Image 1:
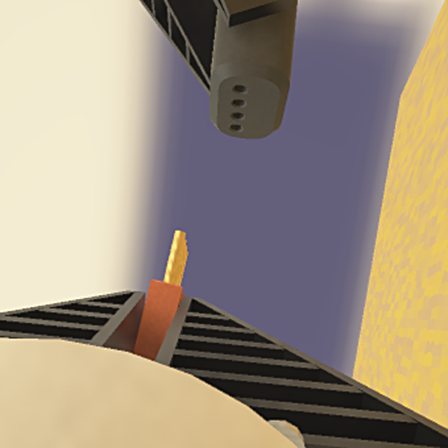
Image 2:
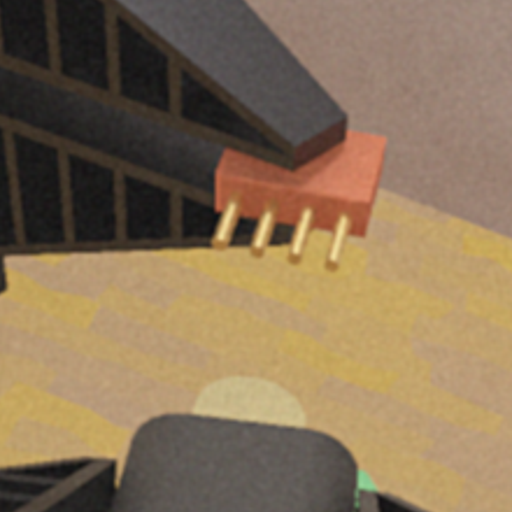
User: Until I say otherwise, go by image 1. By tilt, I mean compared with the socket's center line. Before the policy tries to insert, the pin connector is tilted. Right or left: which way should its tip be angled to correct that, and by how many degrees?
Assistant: Left, 7 degrees
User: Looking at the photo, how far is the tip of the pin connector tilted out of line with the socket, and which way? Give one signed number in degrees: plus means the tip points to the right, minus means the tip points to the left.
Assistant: 7°
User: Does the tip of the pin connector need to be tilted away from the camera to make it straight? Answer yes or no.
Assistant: yes
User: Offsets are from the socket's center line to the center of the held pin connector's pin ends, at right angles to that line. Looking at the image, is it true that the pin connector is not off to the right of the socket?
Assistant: Yes
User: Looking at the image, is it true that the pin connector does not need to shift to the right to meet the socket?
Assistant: No
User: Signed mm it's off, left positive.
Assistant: 8.6 mm
